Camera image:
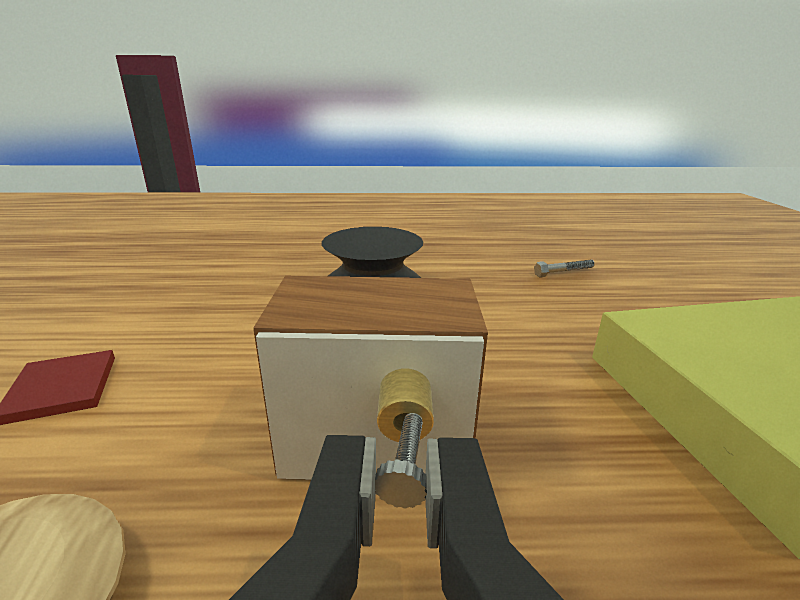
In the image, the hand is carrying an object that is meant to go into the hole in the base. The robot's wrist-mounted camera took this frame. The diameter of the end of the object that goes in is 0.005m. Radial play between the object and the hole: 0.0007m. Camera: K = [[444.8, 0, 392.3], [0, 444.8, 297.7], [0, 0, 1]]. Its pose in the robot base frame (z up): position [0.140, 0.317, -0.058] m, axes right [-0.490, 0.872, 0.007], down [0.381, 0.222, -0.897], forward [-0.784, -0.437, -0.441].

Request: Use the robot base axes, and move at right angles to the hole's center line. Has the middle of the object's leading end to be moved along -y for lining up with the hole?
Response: Yes

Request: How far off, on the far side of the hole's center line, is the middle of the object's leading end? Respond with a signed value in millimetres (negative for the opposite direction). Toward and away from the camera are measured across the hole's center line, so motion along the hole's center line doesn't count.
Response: -1.5

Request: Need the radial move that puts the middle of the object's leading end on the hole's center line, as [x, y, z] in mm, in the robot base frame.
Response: [1.0, -1.9, -1.6]

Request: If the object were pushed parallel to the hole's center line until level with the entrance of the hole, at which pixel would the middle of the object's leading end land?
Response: [413, 418]

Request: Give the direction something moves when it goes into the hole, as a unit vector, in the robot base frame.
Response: [-0.88, -0.47, 0.00]

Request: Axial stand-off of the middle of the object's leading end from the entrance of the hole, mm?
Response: 0.5 mm

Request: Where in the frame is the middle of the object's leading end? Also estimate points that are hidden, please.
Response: [413, 419]

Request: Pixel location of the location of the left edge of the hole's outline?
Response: [393, 422]

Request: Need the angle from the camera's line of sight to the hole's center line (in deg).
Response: 42

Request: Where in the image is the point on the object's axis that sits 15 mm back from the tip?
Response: [404, 465]

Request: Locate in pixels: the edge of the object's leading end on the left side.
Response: [404, 418]

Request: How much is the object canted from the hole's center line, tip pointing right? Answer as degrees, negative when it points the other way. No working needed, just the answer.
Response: 9

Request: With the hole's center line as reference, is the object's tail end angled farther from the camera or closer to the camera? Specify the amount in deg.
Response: 3° farther

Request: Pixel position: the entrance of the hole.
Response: [405, 422]

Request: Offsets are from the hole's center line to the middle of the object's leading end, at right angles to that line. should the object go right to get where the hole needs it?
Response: no

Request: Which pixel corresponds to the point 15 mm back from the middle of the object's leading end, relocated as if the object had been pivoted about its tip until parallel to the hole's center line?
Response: [414, 464]

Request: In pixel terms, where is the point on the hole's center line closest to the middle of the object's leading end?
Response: [405, 424]

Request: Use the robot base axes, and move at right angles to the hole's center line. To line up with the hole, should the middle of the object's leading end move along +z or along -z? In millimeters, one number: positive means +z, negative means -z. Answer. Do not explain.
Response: -1.6

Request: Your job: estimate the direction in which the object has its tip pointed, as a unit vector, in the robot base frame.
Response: [-0.94, -0.32, 0.06]

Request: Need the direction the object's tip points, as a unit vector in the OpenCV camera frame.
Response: [0.18, -0.49, 0.86]
